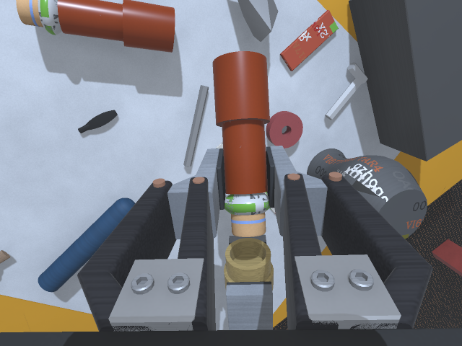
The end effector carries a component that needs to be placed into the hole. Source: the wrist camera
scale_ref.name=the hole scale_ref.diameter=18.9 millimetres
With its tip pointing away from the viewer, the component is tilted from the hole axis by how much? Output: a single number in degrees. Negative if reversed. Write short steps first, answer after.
If it were straight, the component would be seen about 51° from end-on
It's seen about 77° from end-on
Its rear end leans 77 - 51 = 26° away from the viewer, so its tip points toward the viewer
=> -26
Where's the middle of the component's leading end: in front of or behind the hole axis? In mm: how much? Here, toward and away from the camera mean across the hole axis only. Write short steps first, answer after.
Tip at (248, 233), hole at (247, 252)
Gap along the axis ≈ 14.3 mm
Pushed straight in, it lands at (249, 255)
Its miss has a component of 2.4 px toward the viewer
Scale that way ≈ 1.36 px/mm
Offset = 2.4 / 1.36 = 1.8 mm
=> 1.8 mm in front
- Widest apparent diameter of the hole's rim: 36 px
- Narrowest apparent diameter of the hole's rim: 25 px
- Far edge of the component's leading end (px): (248, 229)
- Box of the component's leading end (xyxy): [232, 229, 265, 237]
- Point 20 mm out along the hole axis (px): (246, 221)
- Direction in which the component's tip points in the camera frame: [0.06, 1.00, 0.01]
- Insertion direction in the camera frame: [0.06, 0.89, 0.45]
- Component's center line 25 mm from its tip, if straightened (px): (247, 189)
